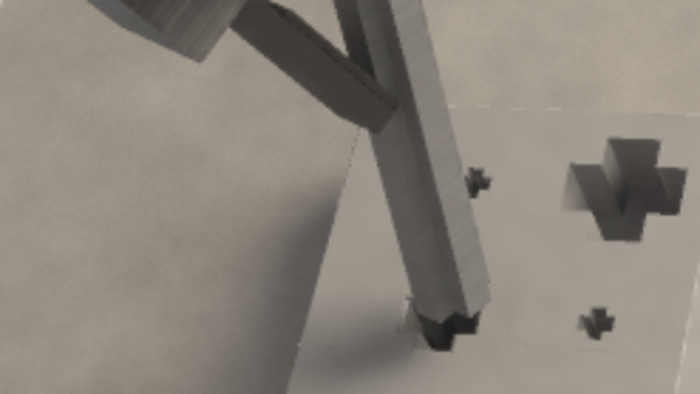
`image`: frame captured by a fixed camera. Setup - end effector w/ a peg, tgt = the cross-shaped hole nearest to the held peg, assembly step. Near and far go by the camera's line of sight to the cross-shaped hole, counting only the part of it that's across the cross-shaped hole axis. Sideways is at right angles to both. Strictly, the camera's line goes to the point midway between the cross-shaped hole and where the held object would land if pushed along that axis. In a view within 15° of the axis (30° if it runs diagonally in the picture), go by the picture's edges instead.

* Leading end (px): (453, 297)
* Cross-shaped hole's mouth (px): (440, 316)
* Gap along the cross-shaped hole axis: 7 mm
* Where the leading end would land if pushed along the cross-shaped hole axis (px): (463, 314)
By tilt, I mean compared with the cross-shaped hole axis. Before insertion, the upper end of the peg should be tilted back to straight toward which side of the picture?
Left
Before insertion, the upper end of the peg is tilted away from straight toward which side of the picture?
Right
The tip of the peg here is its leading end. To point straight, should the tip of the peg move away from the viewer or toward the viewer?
away
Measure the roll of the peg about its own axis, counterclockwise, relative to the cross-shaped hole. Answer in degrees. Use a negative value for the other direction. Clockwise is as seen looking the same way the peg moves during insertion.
-26
